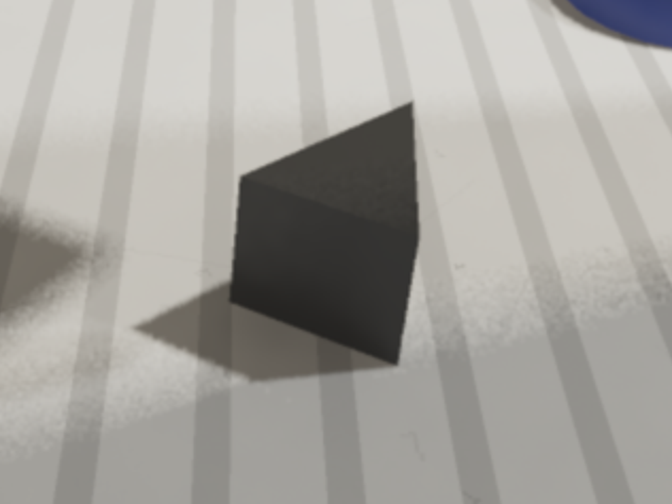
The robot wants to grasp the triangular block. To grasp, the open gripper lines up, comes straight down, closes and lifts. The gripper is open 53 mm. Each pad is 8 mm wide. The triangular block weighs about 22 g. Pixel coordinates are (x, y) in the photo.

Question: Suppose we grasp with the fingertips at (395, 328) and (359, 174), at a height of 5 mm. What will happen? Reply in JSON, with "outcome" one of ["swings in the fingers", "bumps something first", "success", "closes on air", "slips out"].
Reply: {"outcome": "bumps something first"}
